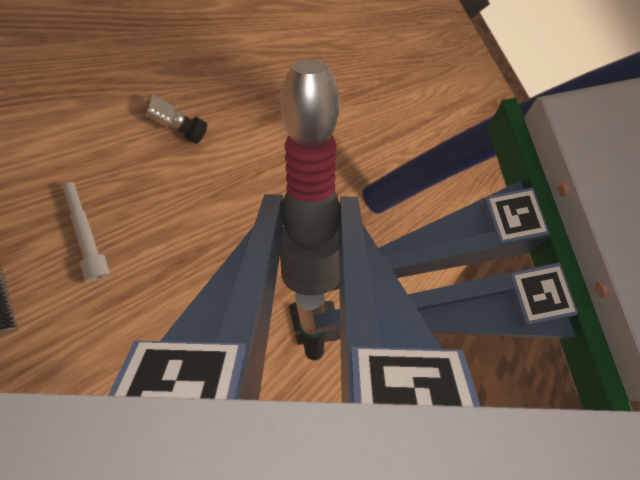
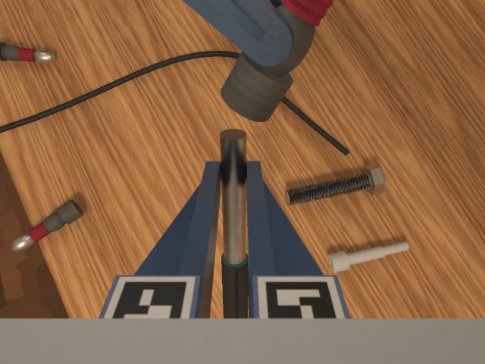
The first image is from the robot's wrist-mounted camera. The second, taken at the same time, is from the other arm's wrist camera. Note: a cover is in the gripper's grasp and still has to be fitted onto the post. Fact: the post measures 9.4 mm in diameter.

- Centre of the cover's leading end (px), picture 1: (311, 273)
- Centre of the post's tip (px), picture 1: (309, 295)
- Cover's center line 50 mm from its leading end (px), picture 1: (310, 124)
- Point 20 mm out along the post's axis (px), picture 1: (308, 279)
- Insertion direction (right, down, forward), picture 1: [0.00, 0.32, 0.95]
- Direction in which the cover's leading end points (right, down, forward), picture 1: [0.00, 0.74, 0.67]
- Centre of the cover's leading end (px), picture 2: (245, 104)
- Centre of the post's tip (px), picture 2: (233, 134)
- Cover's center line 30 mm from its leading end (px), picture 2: (296, 19)
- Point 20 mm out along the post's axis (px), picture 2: (232, 76)
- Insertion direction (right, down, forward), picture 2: [0.00, 0.85, 0.52]
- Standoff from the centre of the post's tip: 11.2 mm
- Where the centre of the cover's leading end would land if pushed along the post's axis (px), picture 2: (244, 136)
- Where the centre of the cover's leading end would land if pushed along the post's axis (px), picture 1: (312, 282)
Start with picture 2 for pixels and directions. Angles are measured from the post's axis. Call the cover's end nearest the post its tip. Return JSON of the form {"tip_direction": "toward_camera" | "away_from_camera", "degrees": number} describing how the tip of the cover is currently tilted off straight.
{"tip_direction": "away_from_camera", "degrees": 7}
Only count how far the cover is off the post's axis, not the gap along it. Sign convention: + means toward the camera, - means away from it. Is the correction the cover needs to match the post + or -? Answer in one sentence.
The correction is -.
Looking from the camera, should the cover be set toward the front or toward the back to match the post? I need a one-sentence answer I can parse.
It should be set toward the back.
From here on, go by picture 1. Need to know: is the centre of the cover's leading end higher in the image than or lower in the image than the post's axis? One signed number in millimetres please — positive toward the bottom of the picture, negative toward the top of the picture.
-4.2
